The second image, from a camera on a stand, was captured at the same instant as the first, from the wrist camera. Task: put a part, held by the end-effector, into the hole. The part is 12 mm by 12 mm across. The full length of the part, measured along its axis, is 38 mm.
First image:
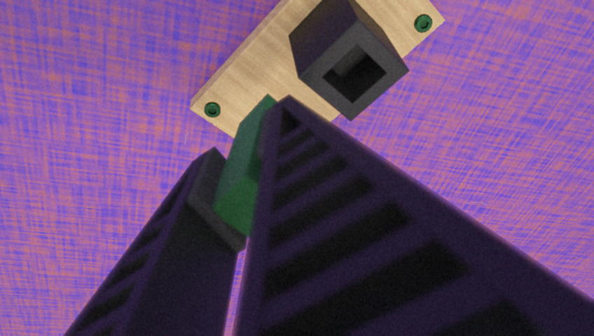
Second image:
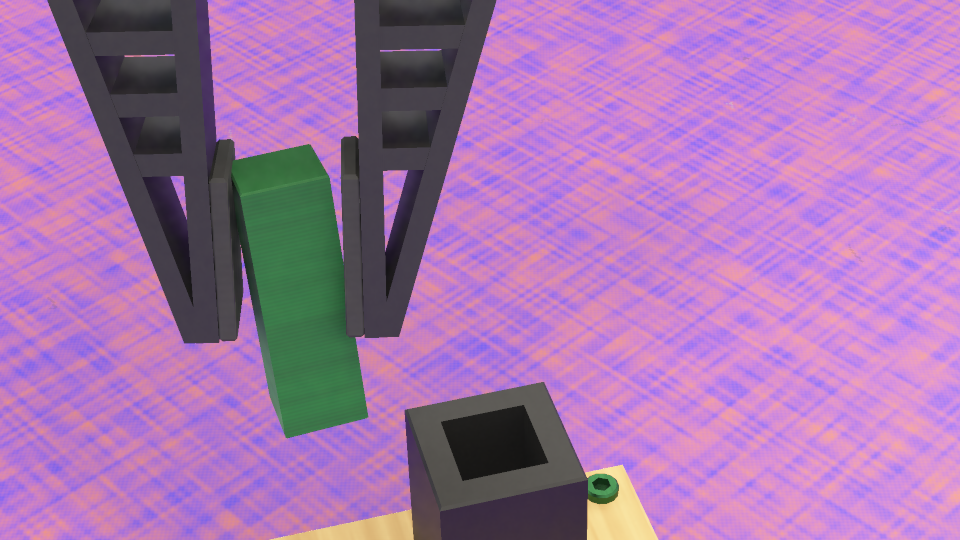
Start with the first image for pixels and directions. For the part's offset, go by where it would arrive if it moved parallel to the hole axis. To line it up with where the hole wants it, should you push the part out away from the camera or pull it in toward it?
Pull in

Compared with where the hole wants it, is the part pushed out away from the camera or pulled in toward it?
Pushed out

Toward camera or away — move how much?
4.5 mm toward the camera.

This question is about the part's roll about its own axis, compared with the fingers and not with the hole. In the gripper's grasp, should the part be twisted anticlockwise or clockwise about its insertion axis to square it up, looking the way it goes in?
Clockwise

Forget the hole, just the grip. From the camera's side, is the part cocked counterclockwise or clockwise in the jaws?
counterclockwise

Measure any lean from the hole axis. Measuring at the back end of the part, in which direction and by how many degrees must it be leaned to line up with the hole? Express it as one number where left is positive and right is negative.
-7.5°

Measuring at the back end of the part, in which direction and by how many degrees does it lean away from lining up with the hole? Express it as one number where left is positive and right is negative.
+7.5°

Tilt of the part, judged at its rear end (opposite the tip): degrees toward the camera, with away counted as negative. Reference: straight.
8.7°

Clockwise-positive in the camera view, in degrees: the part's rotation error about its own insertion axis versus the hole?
-2.5°

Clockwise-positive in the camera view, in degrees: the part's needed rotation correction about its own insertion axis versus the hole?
2.5°

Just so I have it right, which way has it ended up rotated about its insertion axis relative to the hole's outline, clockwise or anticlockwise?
Anticlockwise

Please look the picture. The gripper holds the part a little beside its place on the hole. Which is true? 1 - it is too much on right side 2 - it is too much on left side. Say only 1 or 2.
2

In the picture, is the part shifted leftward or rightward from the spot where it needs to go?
It's shifted leftward.
